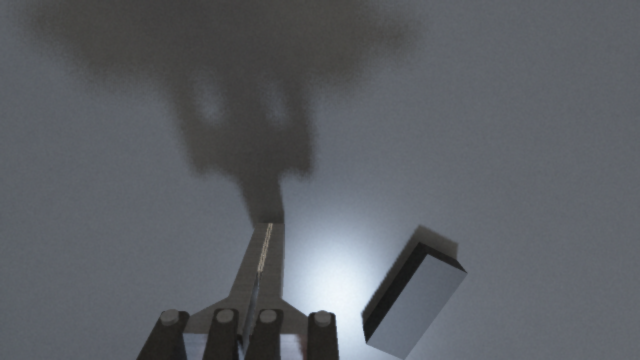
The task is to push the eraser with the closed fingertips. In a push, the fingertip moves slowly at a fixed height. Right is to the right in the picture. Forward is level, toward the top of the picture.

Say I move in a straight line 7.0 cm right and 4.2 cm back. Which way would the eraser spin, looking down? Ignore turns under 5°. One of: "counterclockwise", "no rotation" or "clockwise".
counterclockwise
